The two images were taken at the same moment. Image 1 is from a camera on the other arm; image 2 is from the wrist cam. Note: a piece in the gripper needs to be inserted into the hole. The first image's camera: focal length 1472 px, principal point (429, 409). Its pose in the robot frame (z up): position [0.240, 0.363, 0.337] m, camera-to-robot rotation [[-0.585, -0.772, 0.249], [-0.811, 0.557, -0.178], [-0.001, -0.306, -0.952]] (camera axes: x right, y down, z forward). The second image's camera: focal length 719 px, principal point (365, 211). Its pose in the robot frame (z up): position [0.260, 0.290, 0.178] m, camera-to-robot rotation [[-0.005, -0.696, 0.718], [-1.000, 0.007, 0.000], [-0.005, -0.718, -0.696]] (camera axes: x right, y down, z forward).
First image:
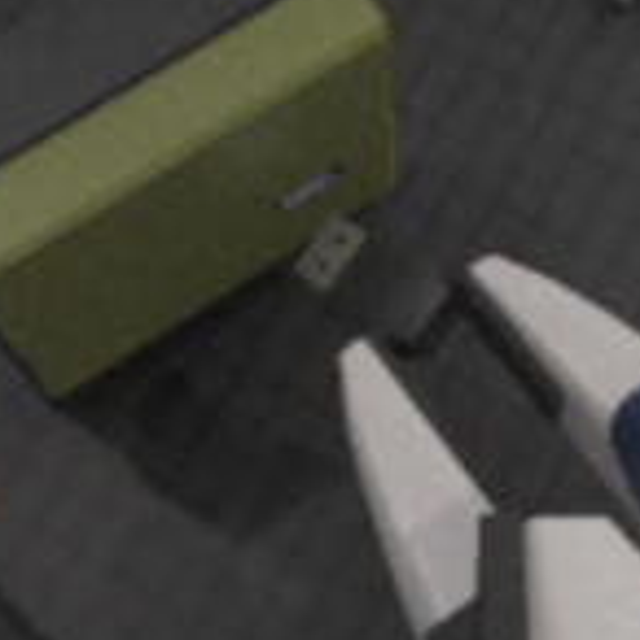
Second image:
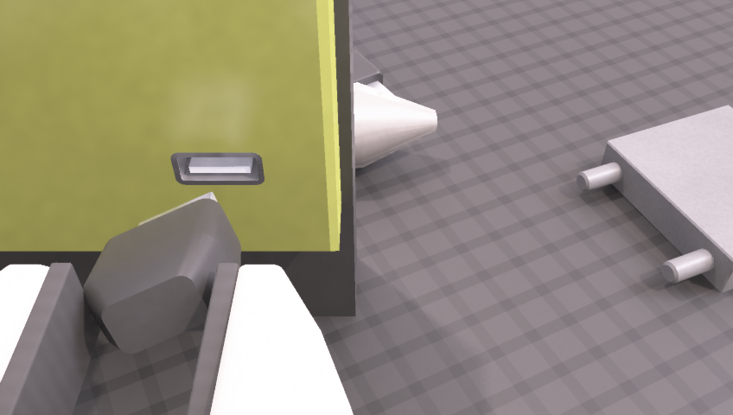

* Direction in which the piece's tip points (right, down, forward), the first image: [-0.64, -0.47, 0.60]
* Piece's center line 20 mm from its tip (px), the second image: (167, 271)
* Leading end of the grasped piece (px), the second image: (182, 219)
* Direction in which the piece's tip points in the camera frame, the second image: [-0.15, -0.31, 0.94]
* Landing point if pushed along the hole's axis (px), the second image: (192, 180)
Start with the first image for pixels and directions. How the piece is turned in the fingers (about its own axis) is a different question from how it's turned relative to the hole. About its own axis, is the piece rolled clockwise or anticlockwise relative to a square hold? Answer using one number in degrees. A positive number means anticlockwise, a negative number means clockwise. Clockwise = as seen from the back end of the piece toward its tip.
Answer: 22
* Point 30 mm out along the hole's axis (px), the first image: (409, 318)
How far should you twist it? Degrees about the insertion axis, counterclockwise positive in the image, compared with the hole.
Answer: -20
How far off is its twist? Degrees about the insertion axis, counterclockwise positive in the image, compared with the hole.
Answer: +20
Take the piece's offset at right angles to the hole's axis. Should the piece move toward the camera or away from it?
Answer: toward
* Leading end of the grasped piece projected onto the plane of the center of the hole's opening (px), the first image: (290, 207)
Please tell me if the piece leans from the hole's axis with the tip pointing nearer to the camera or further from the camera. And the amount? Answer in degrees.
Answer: 24 deg further
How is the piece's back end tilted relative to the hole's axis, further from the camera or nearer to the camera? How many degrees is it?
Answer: 24 deg nearer
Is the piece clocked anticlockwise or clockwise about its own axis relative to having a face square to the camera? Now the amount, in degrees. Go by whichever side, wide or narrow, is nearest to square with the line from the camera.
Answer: Can't tell exactly from this view: probably between 8 deg clockwise and 22 deg anticlockwise. A closer look or another angle would help.
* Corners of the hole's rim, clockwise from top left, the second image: (176, 157), (255, 157), (259, 180), (181, 180)
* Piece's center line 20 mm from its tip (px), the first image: (391, 294)
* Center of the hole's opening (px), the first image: (310, 188)
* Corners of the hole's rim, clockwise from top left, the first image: (280, 201), (339, 164), (340, 176), (282, 212)
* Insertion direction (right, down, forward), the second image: [0.01, -0.70, 0.72]
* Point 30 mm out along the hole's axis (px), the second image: (182, 323)
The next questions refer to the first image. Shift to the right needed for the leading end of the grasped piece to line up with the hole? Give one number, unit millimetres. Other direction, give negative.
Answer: 5
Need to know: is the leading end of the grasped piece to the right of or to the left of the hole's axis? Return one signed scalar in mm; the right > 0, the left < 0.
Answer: -5
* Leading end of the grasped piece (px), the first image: (319, 245)
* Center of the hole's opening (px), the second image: (218, 168)
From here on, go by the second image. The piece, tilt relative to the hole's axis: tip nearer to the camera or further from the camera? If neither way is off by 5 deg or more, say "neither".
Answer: Further
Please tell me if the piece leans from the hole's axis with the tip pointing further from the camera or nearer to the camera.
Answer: Further
